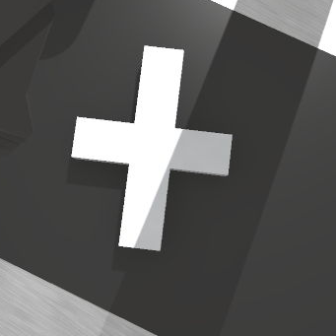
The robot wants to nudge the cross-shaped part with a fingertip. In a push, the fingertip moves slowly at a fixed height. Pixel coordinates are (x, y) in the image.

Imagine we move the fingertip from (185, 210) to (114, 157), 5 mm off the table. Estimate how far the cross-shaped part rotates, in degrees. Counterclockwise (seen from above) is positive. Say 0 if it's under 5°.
-38
